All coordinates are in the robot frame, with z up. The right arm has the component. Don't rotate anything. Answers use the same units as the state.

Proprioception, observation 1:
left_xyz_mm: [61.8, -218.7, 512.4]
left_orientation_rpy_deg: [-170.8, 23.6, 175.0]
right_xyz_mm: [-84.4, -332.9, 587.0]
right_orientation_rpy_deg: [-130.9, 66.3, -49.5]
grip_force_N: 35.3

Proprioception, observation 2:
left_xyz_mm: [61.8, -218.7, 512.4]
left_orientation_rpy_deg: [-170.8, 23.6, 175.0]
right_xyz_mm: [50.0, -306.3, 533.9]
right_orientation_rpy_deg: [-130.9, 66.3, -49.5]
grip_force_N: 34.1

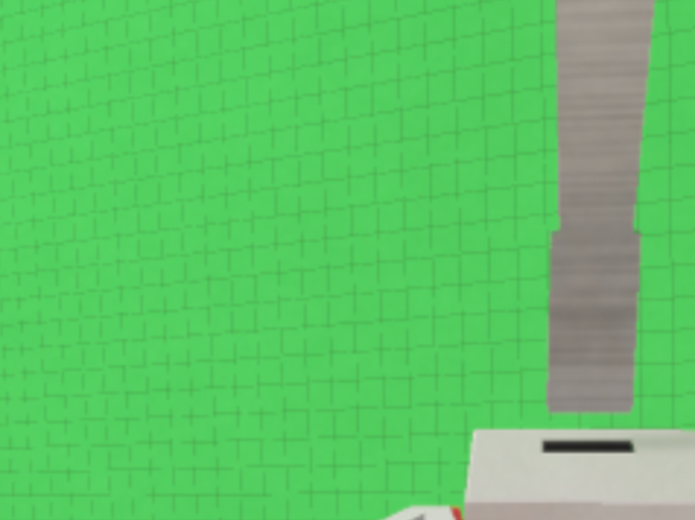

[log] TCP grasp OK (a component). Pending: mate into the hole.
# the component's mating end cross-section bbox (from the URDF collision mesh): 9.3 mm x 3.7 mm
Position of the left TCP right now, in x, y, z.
[61.8, -218.7, 512.4]
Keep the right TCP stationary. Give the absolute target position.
[50.0, -306.3, 533.9]
